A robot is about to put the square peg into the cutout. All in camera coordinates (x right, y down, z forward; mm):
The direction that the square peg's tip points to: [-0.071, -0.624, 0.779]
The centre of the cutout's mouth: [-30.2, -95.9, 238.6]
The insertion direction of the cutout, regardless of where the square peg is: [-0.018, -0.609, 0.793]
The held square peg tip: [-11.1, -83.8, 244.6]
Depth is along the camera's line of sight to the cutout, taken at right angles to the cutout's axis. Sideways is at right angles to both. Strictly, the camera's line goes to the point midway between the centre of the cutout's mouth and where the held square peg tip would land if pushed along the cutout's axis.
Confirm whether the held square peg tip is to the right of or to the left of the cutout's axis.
Right
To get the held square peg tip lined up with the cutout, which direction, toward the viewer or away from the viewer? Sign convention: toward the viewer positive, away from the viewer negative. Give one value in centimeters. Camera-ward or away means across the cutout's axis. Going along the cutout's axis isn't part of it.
0.90
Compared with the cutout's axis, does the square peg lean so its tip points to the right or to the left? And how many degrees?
3° left
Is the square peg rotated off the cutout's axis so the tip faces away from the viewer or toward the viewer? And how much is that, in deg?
1° toward
